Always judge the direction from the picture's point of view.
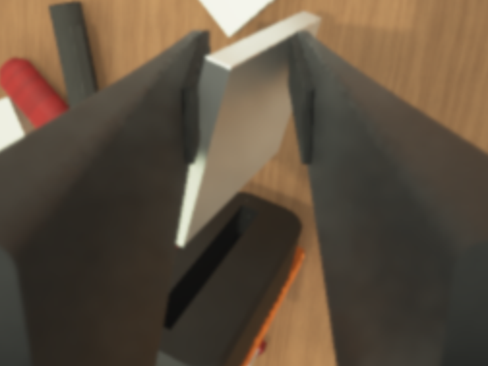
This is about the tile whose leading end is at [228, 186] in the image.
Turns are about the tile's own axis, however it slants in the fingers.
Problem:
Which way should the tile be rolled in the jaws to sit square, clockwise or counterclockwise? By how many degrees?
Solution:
Counterclockwise, 26 degrees
